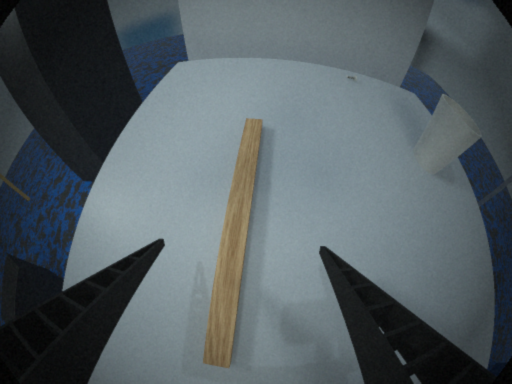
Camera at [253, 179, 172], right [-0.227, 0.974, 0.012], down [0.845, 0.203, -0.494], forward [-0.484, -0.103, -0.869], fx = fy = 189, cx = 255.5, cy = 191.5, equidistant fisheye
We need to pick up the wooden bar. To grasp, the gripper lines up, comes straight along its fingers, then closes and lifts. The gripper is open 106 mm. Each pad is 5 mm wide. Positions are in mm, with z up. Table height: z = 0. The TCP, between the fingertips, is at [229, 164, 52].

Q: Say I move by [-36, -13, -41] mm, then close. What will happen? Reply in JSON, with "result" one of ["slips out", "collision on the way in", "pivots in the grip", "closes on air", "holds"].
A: {"result": "holds"}

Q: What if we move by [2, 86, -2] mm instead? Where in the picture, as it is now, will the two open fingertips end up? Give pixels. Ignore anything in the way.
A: [287, 278] and [411, 263]

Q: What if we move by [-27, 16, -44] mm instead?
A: [209, 232] and [323, 235]

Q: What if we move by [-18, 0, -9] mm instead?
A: [177, 223] and [317, 228]

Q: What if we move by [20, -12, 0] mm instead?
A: [142, 262] and [298, 275]

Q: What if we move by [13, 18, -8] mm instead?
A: [184, 269] and [336, 272]

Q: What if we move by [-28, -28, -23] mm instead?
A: [160, 211] and [281, 216]

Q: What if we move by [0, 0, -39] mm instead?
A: [183, 253] and [304, 259]

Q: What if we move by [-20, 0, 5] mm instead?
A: [172, 213] and [324, 219]
